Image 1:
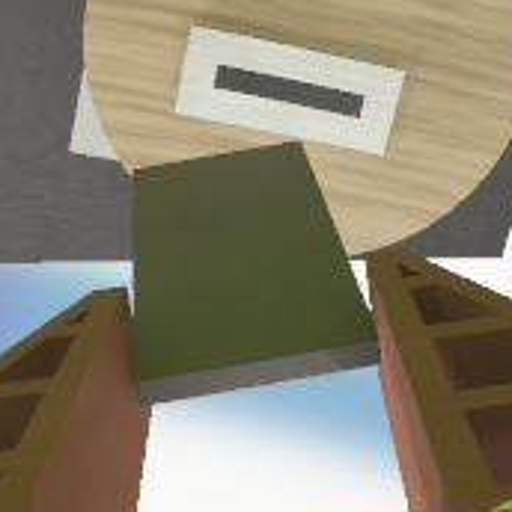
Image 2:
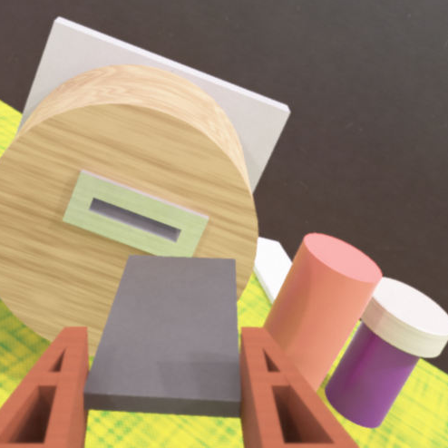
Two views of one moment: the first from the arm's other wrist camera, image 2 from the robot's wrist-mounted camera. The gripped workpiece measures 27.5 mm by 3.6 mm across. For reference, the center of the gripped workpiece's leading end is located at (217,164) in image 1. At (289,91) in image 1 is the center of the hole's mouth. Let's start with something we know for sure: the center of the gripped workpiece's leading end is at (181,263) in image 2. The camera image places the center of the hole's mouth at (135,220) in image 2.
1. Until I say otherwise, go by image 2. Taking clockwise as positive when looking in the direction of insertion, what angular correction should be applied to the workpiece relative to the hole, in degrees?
21°
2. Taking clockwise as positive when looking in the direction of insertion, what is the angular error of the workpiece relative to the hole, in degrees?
-21°
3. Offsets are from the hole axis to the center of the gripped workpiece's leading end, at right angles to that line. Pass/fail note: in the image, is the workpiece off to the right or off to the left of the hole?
Off to the right
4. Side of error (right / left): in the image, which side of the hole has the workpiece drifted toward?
Right
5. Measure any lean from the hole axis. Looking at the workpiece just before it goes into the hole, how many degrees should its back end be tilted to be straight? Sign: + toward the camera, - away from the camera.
-5°
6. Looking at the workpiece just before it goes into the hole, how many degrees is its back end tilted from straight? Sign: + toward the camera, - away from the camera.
+5°
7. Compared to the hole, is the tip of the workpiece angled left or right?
Right.
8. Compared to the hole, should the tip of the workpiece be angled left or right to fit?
Left.
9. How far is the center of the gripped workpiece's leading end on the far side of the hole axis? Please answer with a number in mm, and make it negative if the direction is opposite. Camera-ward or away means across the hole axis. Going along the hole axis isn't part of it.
-4.1
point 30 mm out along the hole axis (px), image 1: (303,131)
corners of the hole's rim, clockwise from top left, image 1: (218,63), (365,95), (359,118), (213,87)
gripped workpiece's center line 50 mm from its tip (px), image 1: (248,317)
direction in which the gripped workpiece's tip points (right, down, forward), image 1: [-0.09, -0.49, 0.87]
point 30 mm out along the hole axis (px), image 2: (126,269)
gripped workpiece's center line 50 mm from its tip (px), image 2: (166,366)
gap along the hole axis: 31.3 mm
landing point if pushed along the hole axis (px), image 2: (182,212)
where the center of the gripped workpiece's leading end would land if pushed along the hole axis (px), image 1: (216,117)
